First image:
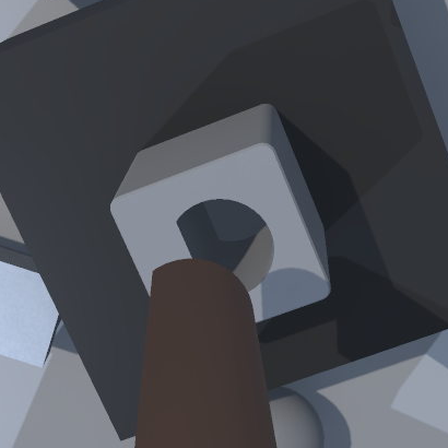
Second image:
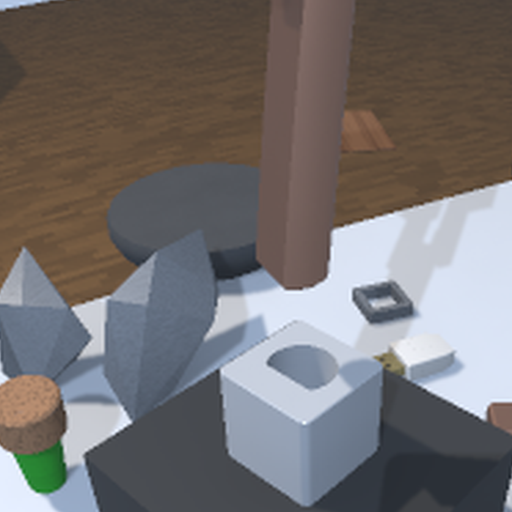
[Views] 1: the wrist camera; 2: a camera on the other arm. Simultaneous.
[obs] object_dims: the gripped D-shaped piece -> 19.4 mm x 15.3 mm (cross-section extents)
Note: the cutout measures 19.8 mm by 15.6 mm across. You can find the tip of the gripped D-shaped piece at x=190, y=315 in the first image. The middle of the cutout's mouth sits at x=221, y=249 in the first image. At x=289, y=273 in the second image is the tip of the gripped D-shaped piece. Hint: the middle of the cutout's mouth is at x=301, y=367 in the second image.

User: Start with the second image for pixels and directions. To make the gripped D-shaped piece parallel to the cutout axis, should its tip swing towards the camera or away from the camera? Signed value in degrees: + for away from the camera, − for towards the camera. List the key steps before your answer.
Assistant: If it were straight, the gripped D-shaped piece would be seen about 58° from end-on
It's seen about 63° from end-on
Its tail end leans 63 - 58 = 5° away from the camera, so its tip points towards the camera
Final answer: 5
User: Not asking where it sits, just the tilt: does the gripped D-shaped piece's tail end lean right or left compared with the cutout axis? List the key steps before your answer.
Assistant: Tip at x=289, y=273
50 mm back along its center line: x=303, y=75
If it were straight, that would be at x=288, y=80
The difference has a component of 15.4 px right
At about 4.56 px/mm, that's 15.4 / 4.56 = 3.4 mm
Its tail end leans asin(3.4 / 50) = 4° that way, so its tip points left
Final answer: right
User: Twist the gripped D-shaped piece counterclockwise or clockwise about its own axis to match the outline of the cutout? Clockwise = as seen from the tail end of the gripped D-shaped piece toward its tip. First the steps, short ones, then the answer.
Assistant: Across its tip, its midline runs from x=265, y=278 to x=312, y=269
Matched to the cutout, that would run from x=270, y=281 to x=306, y=266
So it's rolled about 20° clockwise
Final answer: counterclockwise
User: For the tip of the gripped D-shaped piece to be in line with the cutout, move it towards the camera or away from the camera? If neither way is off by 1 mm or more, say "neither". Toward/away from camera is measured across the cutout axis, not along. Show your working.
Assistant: The second image: tip at x=289, y=273, cutout at x=301, y=367
The first image: tip at x=190, y=315, cutout at x=221, y=249
Let g be the gap along the axis, d the offset away from the second image's camera, and s the offset to the right in the second image
s ≈ -3.0 mm
In the second image it looks 23.1 mm out along the axis: 0.78 g + 0.63 d + 0.01 s = 23.1
In the first image it looks 10.8 mm out along the axis: 0.37 g - 0.9 d + 0.24 s = 10.8
Solving: g = 30.0 mm, d = -0.5 mm
Final answer: neither
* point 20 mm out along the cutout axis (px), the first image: x=213, y=294
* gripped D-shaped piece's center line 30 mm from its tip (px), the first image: x=191, y=409
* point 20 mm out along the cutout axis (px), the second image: x=301, y=306
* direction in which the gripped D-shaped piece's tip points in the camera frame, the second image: [-0.11, 0.87, 0.49]
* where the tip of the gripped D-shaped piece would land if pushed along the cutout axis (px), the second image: x=290, y=368
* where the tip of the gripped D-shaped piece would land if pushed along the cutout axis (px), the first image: x=205, y=244
